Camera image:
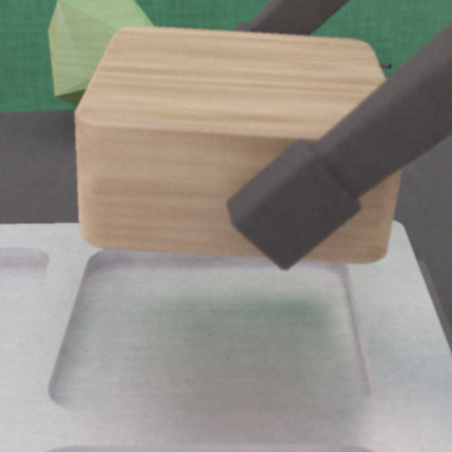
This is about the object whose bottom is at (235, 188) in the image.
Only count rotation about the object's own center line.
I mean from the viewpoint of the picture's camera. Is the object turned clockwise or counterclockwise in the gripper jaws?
clockwise
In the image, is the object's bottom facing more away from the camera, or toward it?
away
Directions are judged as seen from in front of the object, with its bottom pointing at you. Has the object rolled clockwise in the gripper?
no
